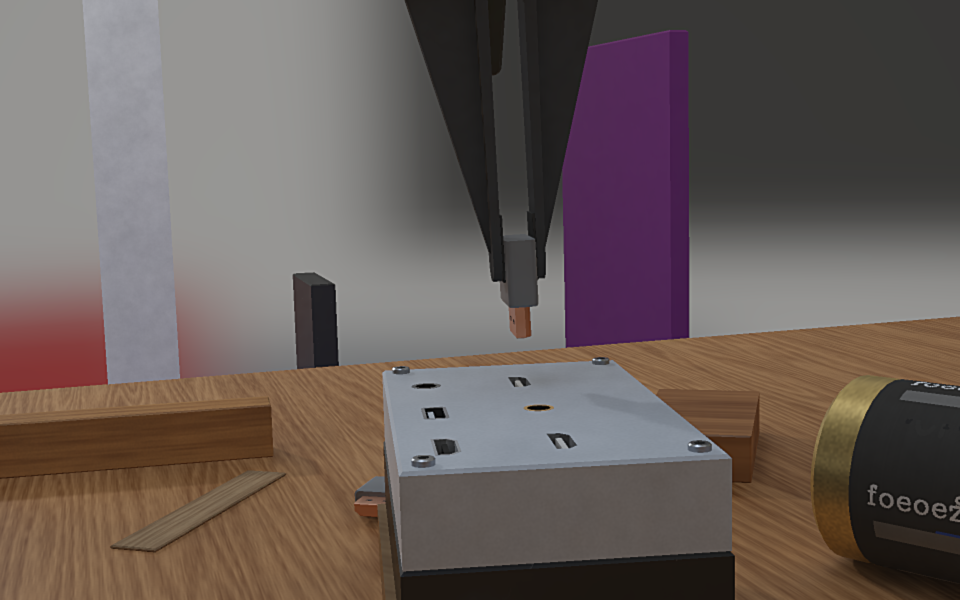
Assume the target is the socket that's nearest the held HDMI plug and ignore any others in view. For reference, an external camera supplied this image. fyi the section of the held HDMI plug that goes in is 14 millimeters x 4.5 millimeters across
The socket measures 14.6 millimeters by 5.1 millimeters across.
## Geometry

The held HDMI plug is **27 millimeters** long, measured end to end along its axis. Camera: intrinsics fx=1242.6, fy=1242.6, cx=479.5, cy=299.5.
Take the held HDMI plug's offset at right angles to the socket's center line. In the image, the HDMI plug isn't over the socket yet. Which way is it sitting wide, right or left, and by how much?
Right, 0.7 mm
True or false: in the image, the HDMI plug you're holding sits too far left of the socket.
False
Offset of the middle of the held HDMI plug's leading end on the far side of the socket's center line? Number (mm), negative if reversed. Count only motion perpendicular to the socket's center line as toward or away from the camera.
-2.0
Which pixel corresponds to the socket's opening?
[519, 381]
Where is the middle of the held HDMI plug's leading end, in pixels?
[521, 334]
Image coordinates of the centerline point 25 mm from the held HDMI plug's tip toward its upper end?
[516, 245]
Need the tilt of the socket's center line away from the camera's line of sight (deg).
79°
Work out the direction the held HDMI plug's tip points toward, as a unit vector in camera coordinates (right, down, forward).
[0.06, 0.99, 0.13]
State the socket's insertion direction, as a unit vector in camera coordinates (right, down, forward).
[0.03, 0.99, 0.13]
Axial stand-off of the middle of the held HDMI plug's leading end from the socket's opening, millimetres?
13.9 mm
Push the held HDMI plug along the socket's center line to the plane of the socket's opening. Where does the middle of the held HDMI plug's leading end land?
[522, 383]
